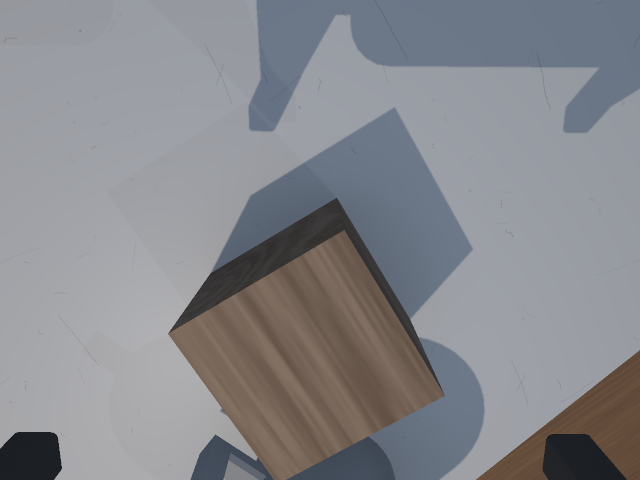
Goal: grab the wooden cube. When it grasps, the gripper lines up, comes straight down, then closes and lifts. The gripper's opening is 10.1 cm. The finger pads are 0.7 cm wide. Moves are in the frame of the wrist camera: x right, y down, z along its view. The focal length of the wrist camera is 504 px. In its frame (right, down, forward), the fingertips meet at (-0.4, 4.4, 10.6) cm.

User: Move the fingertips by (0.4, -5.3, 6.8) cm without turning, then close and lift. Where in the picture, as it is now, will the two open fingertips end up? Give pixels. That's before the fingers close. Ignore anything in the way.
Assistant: (173, 213) and (467, 215)

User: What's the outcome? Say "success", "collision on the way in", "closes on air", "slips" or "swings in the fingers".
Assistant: slips

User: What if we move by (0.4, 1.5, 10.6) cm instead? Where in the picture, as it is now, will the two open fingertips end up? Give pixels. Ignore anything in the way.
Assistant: (200, 381) and (440, 382)
